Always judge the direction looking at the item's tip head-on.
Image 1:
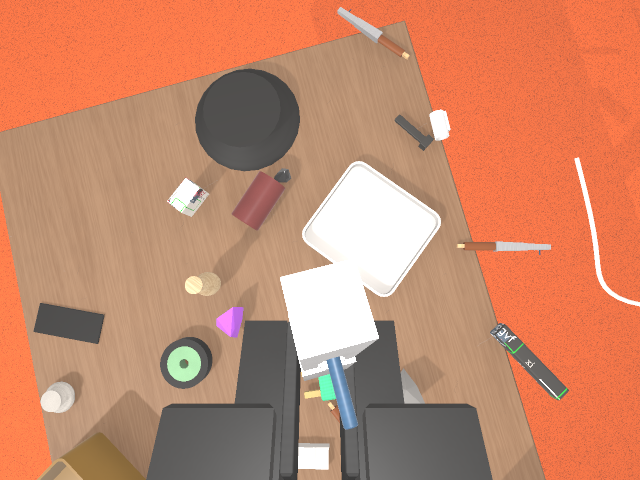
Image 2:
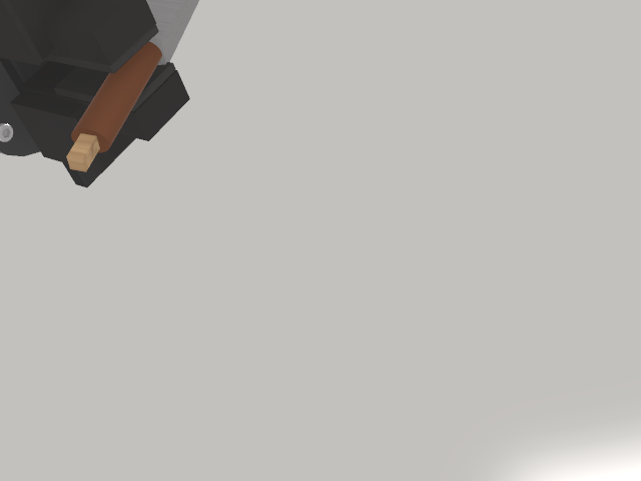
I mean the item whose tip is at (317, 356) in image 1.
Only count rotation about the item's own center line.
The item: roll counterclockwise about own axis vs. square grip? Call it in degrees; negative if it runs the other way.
-15

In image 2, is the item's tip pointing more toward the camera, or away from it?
toward

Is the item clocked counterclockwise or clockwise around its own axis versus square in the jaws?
clockwise
